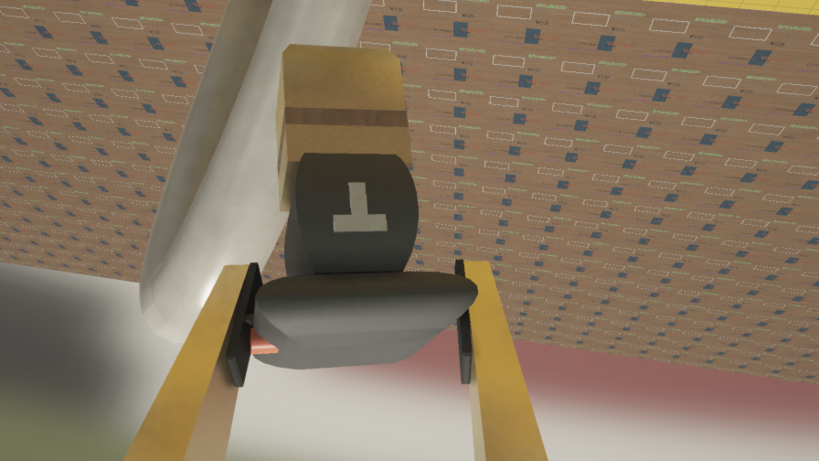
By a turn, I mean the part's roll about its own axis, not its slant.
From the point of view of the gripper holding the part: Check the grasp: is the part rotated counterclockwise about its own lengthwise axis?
No
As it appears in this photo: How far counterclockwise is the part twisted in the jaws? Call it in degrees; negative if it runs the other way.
-15
